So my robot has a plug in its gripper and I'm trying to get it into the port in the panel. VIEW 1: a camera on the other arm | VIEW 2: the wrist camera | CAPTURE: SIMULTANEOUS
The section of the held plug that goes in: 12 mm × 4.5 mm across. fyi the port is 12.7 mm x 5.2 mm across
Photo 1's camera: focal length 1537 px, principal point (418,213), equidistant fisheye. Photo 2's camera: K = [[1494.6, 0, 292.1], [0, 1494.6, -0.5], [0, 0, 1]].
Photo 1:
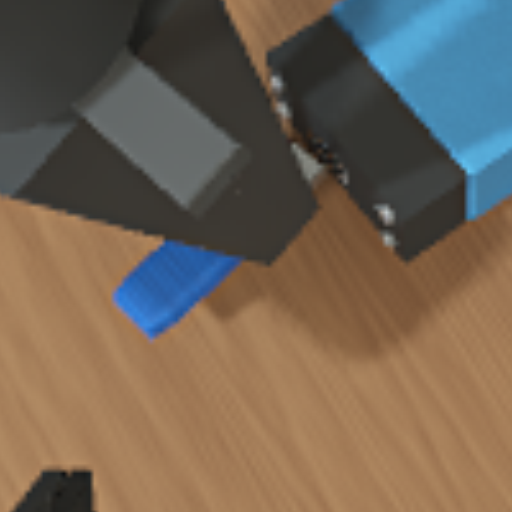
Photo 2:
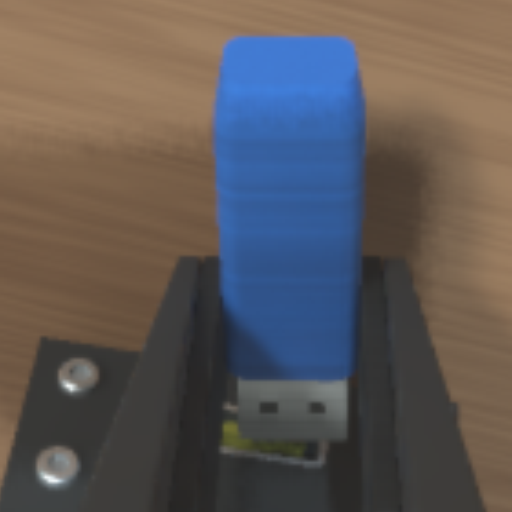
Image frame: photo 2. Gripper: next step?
Swing the plug's rear end 9 degrees right, pivoting on its tip. Twist it 3 degrees clockwise, as seen from its rear end. Shift the plug 2.8 mm left and 1.0 mm farther from the camera. Then slide it straight in.
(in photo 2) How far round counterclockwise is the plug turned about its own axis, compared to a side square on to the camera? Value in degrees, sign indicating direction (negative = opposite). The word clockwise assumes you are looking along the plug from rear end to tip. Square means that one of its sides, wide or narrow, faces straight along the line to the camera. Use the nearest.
-1
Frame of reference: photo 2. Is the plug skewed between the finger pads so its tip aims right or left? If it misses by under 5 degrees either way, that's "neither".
neither
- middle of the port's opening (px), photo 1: (329,156)
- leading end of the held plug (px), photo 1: (306,156)
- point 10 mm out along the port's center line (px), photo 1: (292,181)
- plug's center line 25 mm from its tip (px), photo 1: (224,231)
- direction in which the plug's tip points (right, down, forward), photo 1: [0.69, -0.66, 0.31]
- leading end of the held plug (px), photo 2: (293,424)
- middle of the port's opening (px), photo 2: (265,434)
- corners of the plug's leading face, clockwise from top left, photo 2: (240,408), (346,408), (347,441), (238,441)
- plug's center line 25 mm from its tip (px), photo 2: (291,268)
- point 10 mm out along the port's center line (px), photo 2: (279,378)
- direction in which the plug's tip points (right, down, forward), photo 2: [0.01, 0.80, 0.59]
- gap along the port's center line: 4.2 mm
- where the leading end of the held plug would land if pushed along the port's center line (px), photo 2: (287,447)
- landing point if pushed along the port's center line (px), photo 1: (321,145)
